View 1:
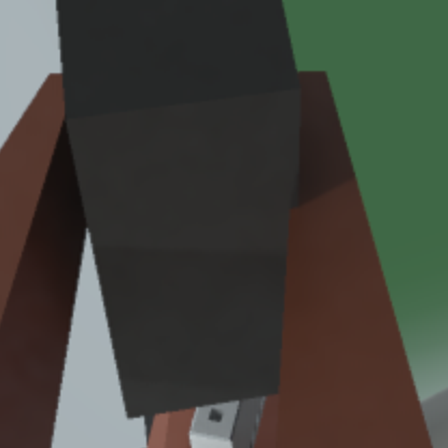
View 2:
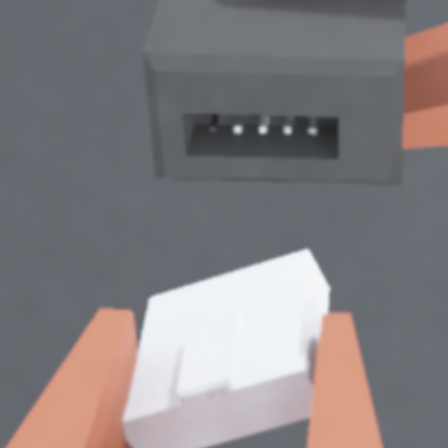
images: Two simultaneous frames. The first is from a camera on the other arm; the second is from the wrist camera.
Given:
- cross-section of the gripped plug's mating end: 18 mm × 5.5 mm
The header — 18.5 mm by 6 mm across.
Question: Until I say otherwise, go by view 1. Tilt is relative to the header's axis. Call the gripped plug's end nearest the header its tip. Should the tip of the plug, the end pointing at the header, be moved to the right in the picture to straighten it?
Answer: Yes
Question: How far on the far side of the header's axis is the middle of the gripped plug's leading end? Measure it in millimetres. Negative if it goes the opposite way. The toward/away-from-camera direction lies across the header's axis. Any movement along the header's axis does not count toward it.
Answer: 0.1
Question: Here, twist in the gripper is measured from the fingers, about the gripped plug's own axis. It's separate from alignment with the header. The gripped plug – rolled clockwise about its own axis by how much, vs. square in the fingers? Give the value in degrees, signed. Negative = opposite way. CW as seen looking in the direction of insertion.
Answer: -22
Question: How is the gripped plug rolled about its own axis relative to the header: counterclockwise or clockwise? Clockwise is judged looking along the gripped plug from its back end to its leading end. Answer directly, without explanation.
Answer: Counterclockwise
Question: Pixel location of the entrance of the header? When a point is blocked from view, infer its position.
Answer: (204, 268)
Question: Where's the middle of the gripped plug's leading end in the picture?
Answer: (227, 371)
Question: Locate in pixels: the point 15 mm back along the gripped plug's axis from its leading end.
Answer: (234, 418)
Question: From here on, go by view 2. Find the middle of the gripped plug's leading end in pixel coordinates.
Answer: (239, 291)
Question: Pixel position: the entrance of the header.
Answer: (261, 136)
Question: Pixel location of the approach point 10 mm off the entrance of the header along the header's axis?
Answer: (254, 182)
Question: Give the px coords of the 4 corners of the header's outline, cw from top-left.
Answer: (182, 113), (338, 117), (338, 159), (186, 155)
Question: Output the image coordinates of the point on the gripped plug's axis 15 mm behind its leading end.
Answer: (225, 389)
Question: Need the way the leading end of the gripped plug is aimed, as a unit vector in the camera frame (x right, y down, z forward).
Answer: [-0.04, -0.63, 0.78]
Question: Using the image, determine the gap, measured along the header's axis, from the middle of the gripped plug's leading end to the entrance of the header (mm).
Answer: 27.9 mm
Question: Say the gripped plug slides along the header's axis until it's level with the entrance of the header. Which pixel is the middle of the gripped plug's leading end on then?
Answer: (262, 150)
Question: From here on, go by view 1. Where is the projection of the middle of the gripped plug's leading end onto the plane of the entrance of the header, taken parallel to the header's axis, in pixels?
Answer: (221, 266)
